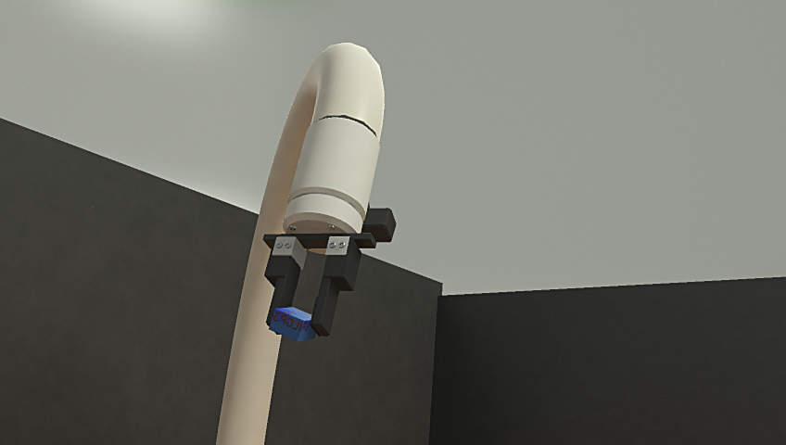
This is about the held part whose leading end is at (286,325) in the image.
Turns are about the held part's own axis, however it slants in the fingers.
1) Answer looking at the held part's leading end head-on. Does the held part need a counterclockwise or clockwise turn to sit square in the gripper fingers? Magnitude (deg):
Counterclockwise, 19.3°
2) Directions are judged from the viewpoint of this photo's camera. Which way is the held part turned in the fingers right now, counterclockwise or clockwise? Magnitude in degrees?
Clockwise, 19.3°
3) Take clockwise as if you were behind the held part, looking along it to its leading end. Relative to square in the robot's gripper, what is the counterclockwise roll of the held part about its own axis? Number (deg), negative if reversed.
19.3
